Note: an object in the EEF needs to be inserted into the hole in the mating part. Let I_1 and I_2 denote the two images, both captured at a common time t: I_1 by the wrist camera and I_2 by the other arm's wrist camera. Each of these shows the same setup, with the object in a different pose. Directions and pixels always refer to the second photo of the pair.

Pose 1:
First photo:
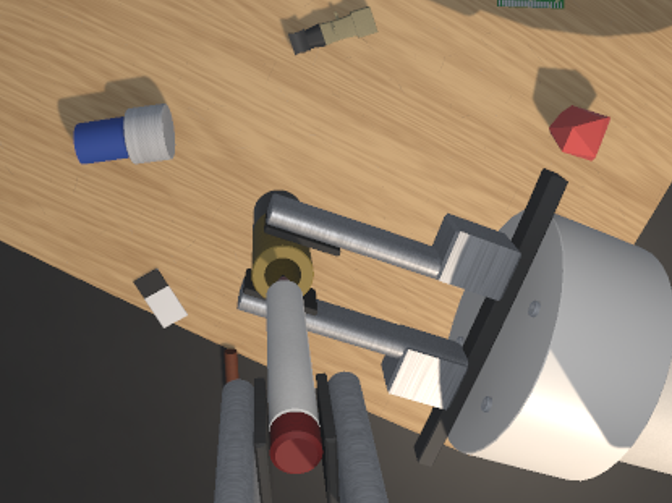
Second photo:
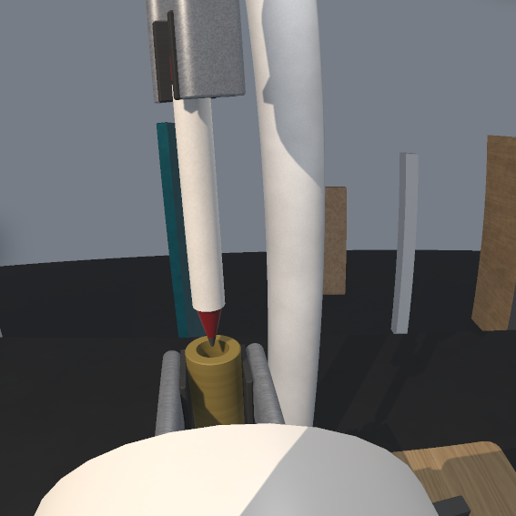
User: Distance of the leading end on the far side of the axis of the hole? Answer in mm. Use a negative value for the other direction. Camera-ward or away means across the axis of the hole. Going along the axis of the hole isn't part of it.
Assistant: 0.0
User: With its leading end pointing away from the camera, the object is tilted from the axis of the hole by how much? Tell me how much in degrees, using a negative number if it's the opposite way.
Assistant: 0.0
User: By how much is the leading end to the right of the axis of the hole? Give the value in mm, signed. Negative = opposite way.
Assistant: 0.0
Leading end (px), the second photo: x=212, y=345
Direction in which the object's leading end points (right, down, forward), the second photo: [0.07, 0.89, 0.45]
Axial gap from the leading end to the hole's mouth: 1.0 mm

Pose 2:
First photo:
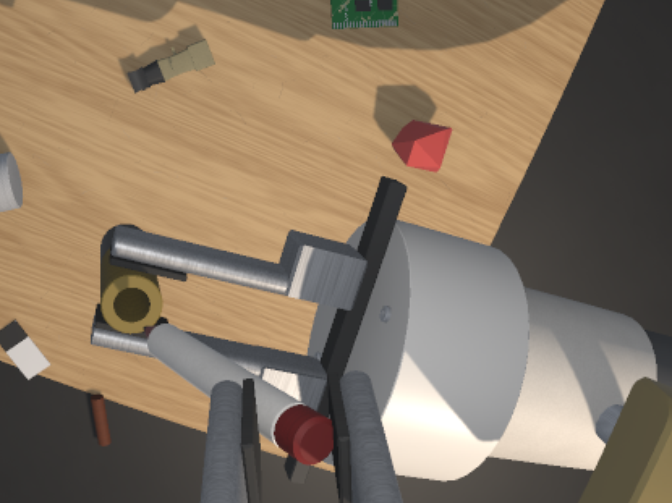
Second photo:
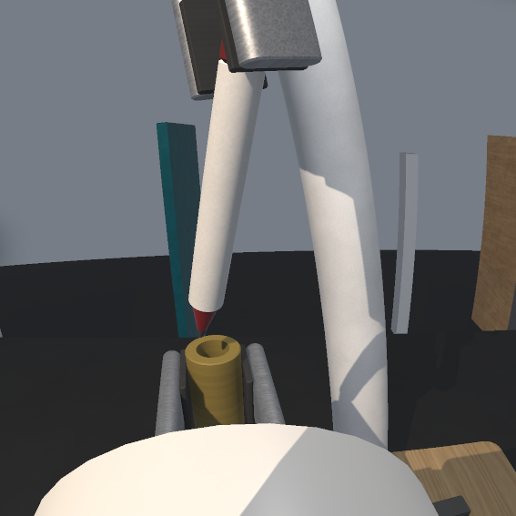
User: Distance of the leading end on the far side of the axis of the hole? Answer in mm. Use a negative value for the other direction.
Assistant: -4.2
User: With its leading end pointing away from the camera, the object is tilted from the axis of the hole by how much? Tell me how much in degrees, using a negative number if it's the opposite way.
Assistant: +16.0
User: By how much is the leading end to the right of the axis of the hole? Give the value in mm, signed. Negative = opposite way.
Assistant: -3.4
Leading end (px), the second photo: x=200, y=336
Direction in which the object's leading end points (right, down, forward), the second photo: [-0.13, 0.74, 0.66]
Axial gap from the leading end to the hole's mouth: 7.2 mm

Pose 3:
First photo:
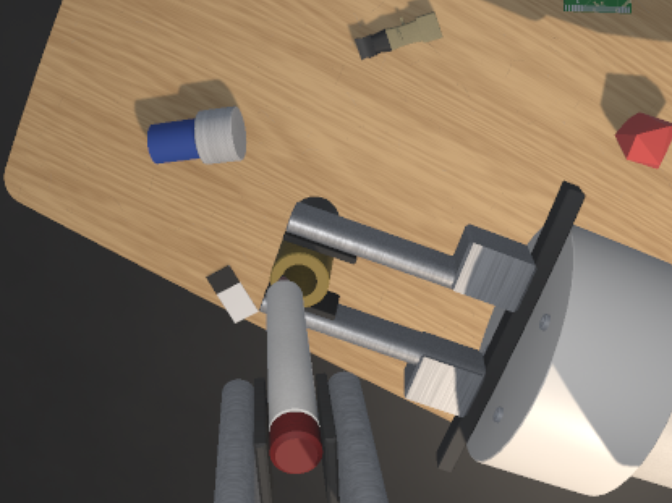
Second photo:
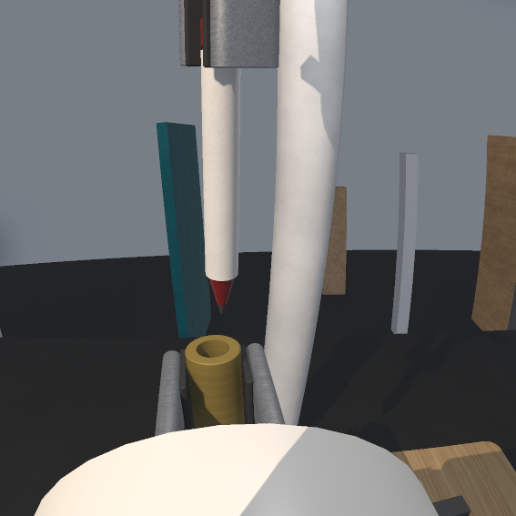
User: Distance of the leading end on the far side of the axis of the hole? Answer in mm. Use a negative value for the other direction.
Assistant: +5.3
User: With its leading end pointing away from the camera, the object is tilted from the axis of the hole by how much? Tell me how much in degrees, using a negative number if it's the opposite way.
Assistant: +7.9
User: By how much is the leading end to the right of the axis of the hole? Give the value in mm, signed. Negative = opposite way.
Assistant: +3.9
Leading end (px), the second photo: x=221, y=312
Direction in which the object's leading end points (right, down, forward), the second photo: [0.00, 0.82, 0.57]
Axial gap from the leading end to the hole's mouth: 9.9 mm

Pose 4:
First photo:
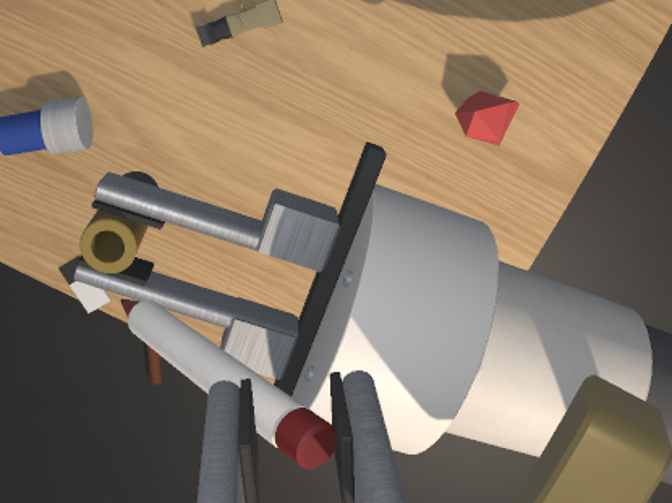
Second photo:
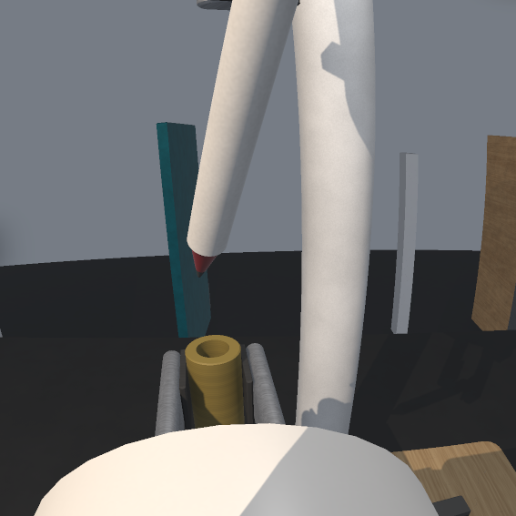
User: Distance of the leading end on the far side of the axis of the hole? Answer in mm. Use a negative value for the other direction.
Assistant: -10.2
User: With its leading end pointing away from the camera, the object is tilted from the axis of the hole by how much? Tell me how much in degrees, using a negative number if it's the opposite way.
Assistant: +32.4
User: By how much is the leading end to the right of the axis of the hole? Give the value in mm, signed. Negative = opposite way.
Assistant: -2.0
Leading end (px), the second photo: x=199, y=276
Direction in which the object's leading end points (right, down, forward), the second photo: [-0.17, 0.52, 0.84]
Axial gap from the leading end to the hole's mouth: 29.5 mm

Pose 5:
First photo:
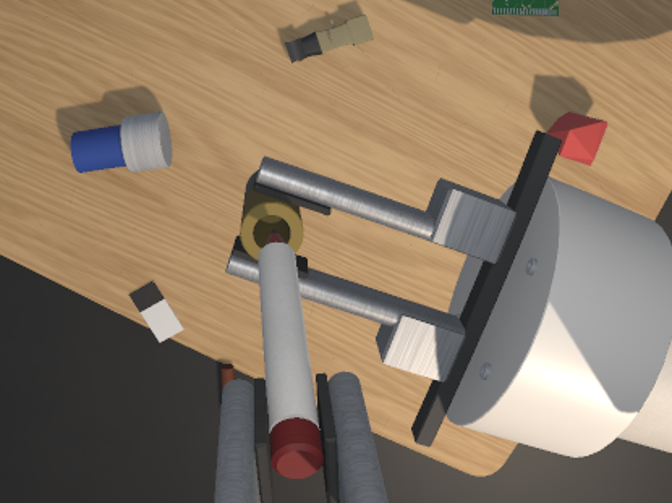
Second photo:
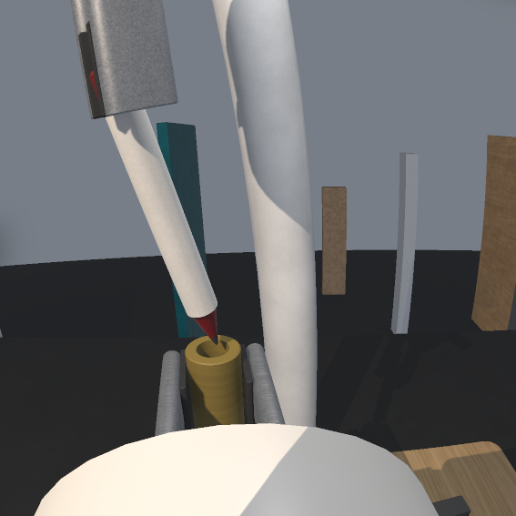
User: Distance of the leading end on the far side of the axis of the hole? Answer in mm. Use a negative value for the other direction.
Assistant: -0.1
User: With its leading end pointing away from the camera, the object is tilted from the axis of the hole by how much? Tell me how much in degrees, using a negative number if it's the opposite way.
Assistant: +7.2
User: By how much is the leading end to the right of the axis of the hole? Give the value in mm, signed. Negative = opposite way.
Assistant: +1.4
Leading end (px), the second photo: x=216, y=343
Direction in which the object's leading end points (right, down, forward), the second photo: [0.29, 0.78, 0.55]
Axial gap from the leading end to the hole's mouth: 1.7 mm

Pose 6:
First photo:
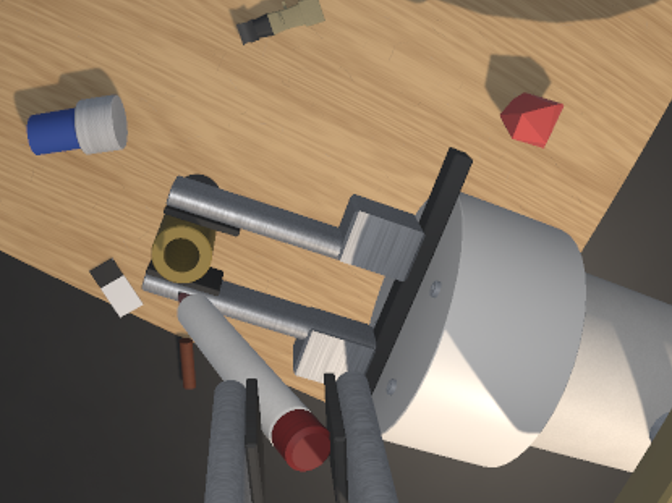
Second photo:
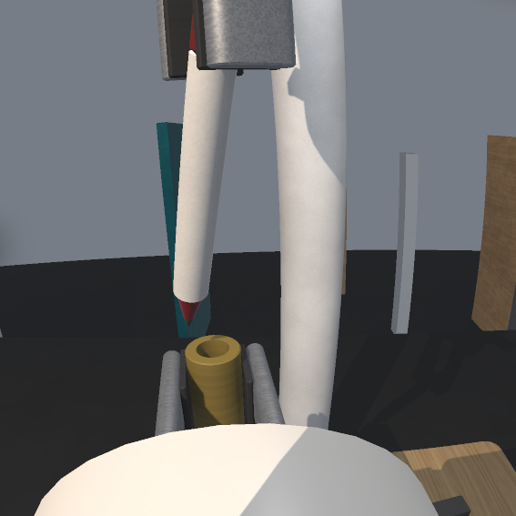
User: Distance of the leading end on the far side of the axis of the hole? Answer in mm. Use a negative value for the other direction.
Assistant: -2.3
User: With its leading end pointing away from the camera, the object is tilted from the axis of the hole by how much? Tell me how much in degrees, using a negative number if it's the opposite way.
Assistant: +20.0
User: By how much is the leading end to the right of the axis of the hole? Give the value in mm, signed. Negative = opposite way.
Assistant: -7.0
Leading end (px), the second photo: x=187, y=325
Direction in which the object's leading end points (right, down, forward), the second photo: [-0.11, 0.69, 0.71]
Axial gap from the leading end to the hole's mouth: 10.6 mm
